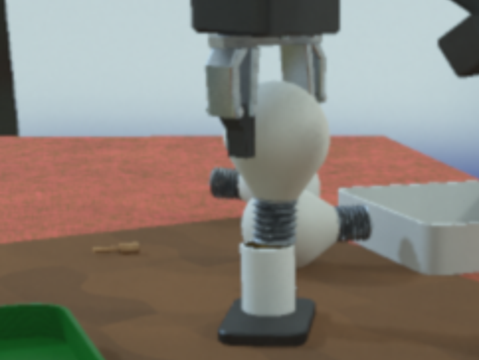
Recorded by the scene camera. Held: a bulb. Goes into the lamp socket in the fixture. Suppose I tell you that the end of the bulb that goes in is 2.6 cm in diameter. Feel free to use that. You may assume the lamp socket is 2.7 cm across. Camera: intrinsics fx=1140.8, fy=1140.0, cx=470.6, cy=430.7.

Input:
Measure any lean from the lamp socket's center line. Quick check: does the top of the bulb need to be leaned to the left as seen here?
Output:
Yes.
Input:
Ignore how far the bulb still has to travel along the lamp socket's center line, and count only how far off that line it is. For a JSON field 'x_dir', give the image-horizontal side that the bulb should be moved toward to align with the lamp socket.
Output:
left
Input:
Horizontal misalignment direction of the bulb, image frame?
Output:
right
